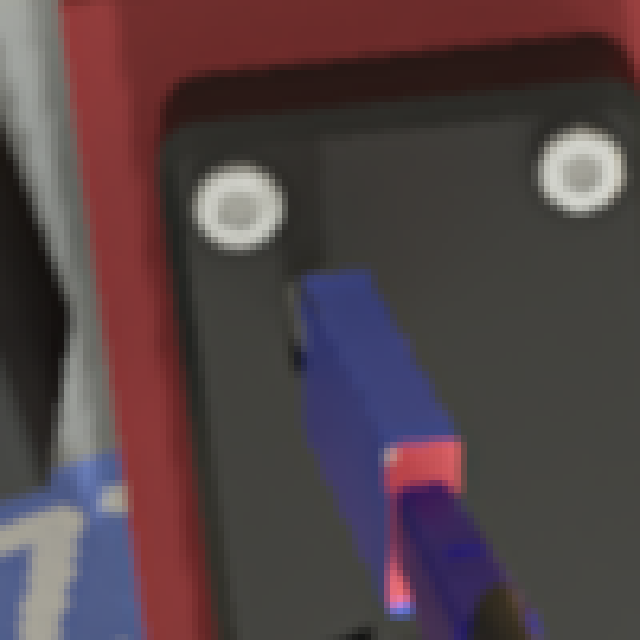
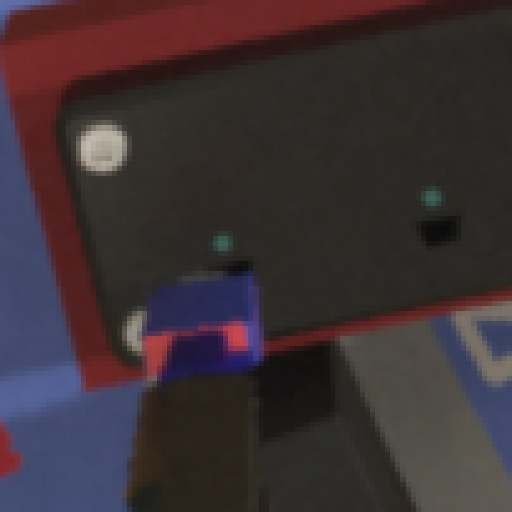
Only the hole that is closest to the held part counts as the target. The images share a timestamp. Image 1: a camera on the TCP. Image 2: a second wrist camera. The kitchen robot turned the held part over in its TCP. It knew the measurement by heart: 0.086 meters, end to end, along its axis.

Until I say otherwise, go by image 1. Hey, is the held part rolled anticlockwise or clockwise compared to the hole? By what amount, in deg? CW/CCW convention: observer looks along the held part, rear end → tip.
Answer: clockwise, 4°
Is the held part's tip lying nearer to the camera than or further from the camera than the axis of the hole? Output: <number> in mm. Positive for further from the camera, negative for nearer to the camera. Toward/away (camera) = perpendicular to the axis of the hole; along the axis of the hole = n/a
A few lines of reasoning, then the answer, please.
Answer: Image 1: tip at [309, 302], hole at [314, 343]
Image 2: tip at [204, 285], hole at [231, 277]
Let g be the gap along the axis, d the offset away from image 1's camera, and s the offset to the right in image 1
s ≈ -0.3 mm
In image 1 it looks -2.9 mm out along the axis: 0.38 g + 0.92 d = -2.9
In image 2 it looks 0.8 mm out along the axis: 0.36 g - 0.13 d - 0.92 s = 0.8
Solving: g = 0.3 mm, d = -3.3 mm
So: -3.3
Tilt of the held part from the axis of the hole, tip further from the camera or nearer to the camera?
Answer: nearer
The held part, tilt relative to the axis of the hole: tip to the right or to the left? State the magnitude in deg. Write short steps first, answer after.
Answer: Tip at [309, 302]
30 mm back along its center line: [404, 488]
If it were straight, that would be at [315, 484]
The difference has a component of 88.9 px to the right
At about 16.36 px/mm, that's 88.9 / 16.36 = 5.4 mm
Its rear end leans asin(5.4 / 30) = 10° that way, so its tip points to the left
So: left, 10°
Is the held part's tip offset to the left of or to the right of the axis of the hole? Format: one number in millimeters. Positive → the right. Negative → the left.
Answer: -0.3
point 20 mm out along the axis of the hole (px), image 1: [319, 462]
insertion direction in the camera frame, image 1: [-0.11, -0.30, 0.95]
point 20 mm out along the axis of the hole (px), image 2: [231, 343]
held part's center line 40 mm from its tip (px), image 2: [200, 360]
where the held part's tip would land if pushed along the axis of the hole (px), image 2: [204, 283]
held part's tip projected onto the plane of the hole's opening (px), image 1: [309, 299]
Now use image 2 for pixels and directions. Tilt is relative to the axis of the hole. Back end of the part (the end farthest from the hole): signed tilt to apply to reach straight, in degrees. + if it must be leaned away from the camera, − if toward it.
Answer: 11°
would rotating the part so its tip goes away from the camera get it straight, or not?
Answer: no
